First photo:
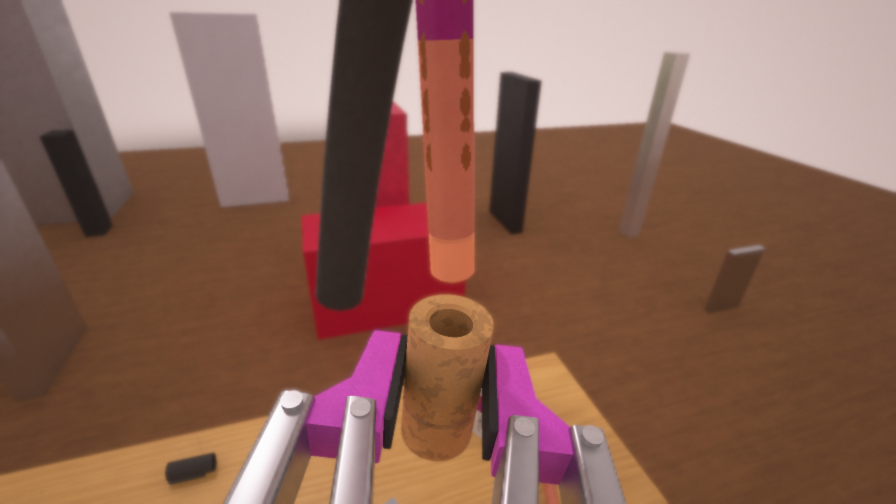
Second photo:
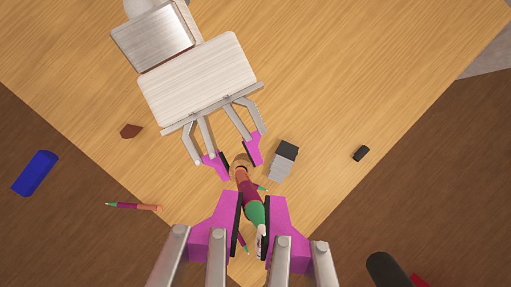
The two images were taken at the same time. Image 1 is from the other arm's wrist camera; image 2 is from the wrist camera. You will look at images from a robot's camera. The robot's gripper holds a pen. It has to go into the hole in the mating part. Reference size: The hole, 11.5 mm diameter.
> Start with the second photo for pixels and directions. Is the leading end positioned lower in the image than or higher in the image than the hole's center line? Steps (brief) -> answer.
Leading end at (240,173), hole at (241,171)
Gap along the axis ≈ 15.3 mm
Pushed straight in, it lands at (241,169)
Its miss has a component of 2.7 px up in the image
Scale that way ≈ 1.12 px/mm
Offset = 2.7 / 1.12 = 2.4 mm
=> higher
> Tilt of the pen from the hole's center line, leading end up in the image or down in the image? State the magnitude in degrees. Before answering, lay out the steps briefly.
Leading end at (240,173)
50 mm back along its center line: (246,188)
If it were straight, that would be at (234,191)
The difference has a component of 2.0 px up in the image
At about 1.6 px/mm, that's 2.0 / 1.6 = 1.2 mm
Its tail end leans asin(1.2 / 50) = 1° that way, so its leading end points down in the image
=> down, 1°
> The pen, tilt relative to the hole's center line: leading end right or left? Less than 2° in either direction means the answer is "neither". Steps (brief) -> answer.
Leading end at (240,173)
50 mm back along its center line: (246,188)
If it were straight, that would be at (234,191)
The difference has a component of 11.6 px right
At about 1.64 px/mm, that's 11.6 / 1.64 = 7.1 mm
Its tail end leans asin(7.1 / 50) = 8° that way, so its leading end points left
=> left
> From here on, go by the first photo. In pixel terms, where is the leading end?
(452,273)
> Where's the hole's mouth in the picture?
(451,319)
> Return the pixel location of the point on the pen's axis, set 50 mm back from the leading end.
(445,34)
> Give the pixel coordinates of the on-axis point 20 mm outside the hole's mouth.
(460,252)
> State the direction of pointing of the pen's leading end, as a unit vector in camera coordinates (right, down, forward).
[0.03, 0.89, 0.46]
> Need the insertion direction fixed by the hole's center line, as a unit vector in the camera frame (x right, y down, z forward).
[-0.10, 0.86, 0.50]
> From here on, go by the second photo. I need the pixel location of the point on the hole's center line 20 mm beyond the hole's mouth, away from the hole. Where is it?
(239,177)
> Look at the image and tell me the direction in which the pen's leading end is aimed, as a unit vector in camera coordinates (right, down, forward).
[-0.14, -0.07, 0.99]
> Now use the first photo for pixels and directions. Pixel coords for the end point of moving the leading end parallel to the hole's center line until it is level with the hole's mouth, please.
(446,324)
